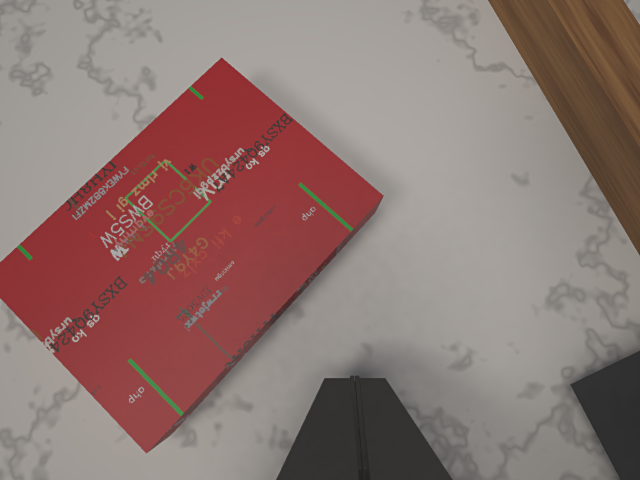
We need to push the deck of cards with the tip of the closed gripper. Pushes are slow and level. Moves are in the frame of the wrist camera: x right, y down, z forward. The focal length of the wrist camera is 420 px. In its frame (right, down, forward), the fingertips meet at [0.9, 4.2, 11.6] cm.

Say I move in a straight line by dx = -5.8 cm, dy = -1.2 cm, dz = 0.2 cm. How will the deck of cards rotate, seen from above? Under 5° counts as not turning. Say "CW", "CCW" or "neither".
CW

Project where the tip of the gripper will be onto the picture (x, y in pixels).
[146, 344]

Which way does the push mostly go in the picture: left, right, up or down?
left

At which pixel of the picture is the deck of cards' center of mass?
[196, 242]

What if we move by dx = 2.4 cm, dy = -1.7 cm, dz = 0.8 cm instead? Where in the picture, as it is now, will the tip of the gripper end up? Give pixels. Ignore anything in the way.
[433, 322]

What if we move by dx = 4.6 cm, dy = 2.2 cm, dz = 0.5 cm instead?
[511, 460]

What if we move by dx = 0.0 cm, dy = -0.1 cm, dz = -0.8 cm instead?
[355, 397]

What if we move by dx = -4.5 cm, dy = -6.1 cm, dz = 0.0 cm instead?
[188, 170]

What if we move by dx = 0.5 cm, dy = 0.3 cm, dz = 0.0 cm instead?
[371, 402]
